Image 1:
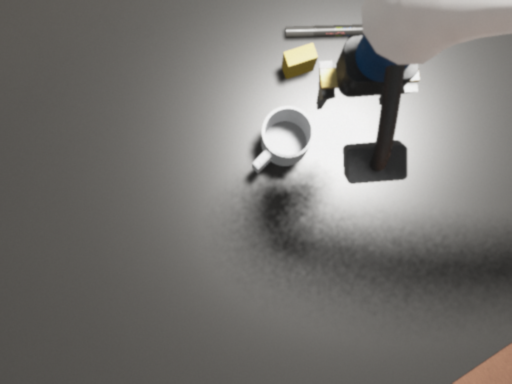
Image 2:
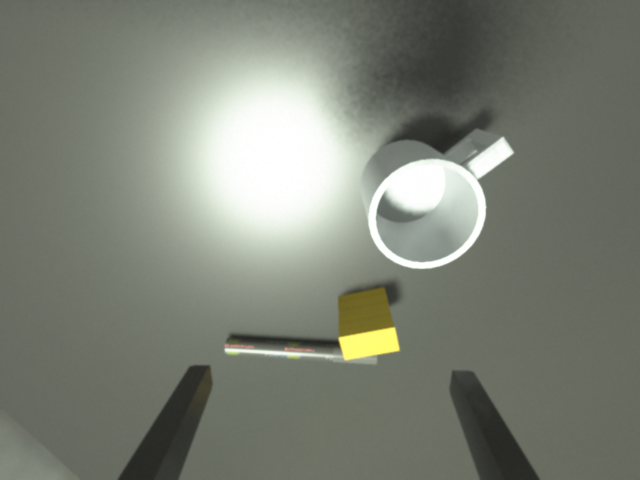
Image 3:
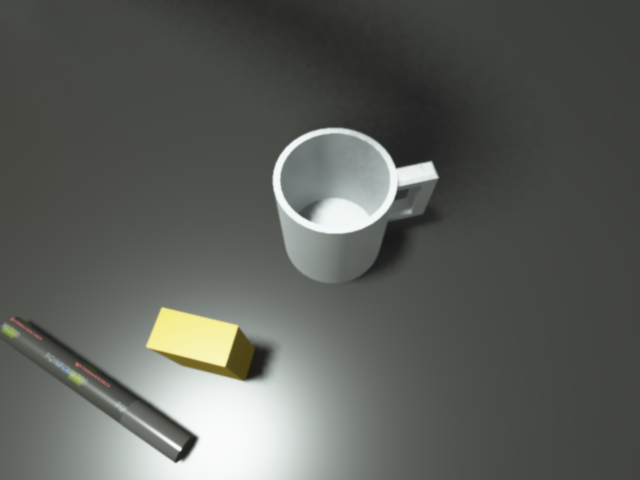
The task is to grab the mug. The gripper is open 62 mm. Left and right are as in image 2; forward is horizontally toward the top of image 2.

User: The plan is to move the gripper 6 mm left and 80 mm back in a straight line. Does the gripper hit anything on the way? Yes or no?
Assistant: No
